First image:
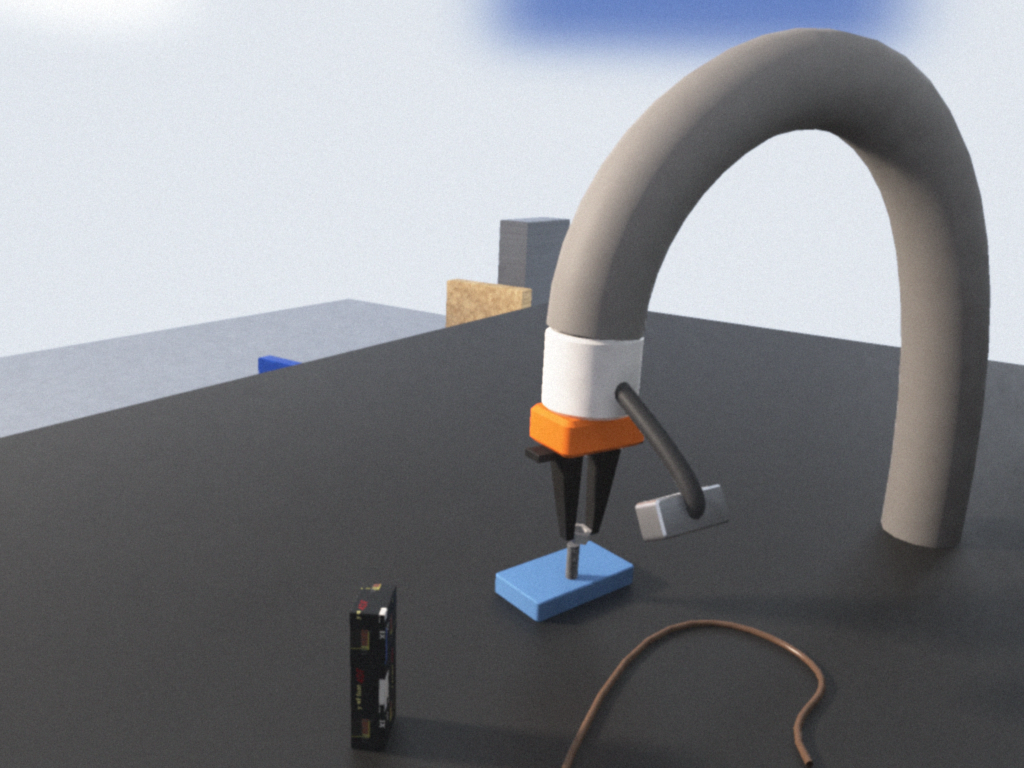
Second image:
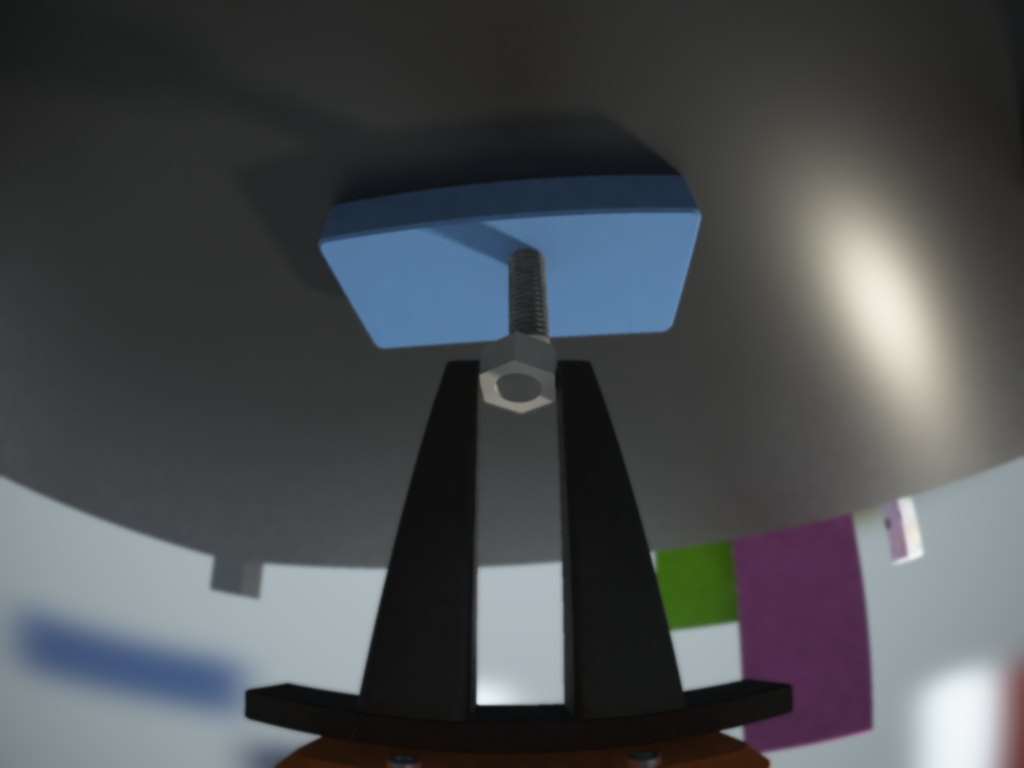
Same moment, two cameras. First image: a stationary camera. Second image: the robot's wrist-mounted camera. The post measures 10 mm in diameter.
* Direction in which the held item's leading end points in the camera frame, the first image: [-0.18, 0.91, 0.36]
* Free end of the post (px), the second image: [529, 345]
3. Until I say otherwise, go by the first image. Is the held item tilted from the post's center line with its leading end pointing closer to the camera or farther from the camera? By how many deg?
5 degrees farther
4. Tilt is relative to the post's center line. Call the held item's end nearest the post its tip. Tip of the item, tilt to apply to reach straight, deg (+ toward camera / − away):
5°
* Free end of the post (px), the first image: [573, 544]
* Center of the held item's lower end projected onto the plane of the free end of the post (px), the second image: [519, 342]
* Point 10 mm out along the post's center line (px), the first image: [574, 532]
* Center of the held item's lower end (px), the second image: [520, 359]
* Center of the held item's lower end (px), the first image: [577, 538]
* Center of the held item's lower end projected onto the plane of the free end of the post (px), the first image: [577, 544]
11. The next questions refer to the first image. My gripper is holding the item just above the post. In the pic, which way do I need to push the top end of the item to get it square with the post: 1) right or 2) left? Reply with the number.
2
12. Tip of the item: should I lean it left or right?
Right.
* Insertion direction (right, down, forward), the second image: [0.00, -0.87, 0.49]
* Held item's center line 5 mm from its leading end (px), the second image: [518, 376]
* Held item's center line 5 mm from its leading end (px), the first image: [579, 533]
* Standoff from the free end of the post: 5 mm
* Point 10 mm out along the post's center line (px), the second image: [530, 382]
